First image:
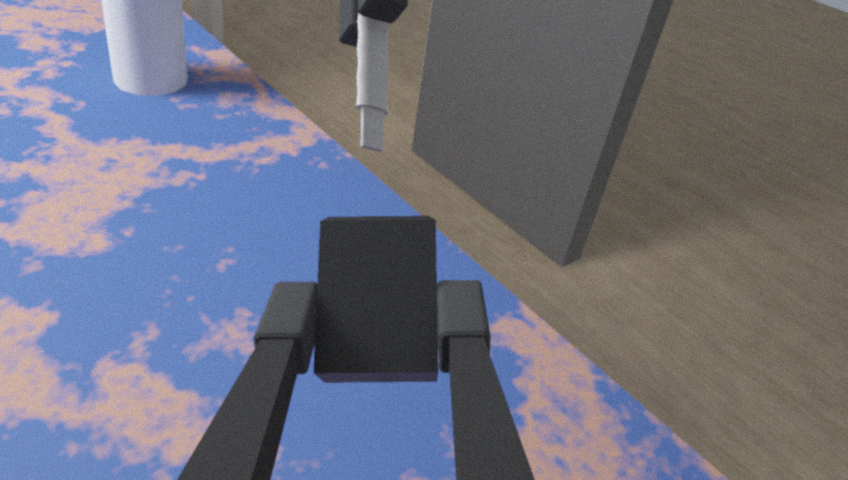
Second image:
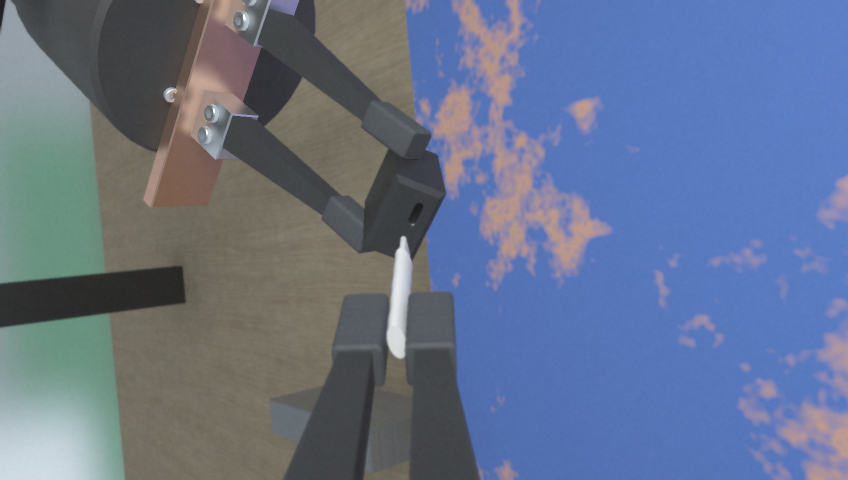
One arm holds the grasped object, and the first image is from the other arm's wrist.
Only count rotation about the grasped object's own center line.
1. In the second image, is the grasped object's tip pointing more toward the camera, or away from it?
Away
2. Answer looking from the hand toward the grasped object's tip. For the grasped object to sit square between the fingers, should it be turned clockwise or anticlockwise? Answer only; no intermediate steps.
Clockwise
